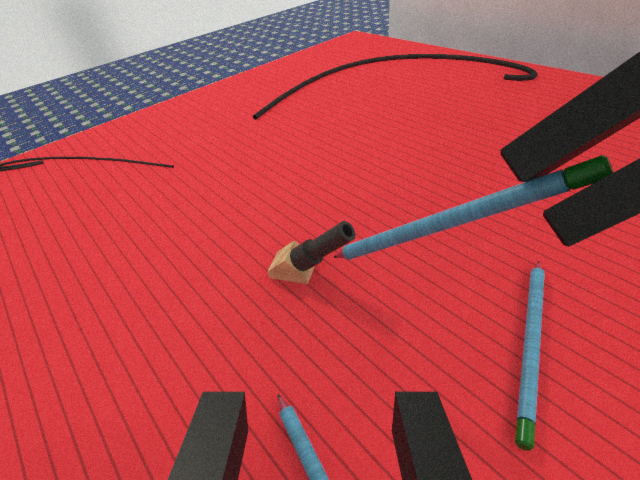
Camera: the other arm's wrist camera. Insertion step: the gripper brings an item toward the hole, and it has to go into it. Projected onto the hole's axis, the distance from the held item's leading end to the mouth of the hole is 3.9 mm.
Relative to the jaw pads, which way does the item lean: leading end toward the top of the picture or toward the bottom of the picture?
Up

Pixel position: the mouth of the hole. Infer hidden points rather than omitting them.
[347, 230]

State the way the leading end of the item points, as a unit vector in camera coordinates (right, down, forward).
[-0.67, 0.26, 0.69]

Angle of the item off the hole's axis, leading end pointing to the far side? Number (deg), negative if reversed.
3

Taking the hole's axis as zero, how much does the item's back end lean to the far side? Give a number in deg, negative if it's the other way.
-3

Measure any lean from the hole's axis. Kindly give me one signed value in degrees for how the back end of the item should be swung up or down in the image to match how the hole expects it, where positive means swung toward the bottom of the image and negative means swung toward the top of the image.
-8°

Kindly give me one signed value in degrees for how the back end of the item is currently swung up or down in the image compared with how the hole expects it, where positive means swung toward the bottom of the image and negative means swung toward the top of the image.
+8°

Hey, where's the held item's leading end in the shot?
[334, 257]

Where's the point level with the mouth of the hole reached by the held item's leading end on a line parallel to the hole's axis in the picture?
[329, 259]

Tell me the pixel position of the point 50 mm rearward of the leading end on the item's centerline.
[420, 228]

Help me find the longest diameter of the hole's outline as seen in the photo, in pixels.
14 px

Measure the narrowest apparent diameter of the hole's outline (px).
8 px

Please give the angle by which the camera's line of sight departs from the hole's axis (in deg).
53°

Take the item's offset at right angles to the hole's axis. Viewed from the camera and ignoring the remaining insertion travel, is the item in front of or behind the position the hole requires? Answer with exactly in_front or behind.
in_front
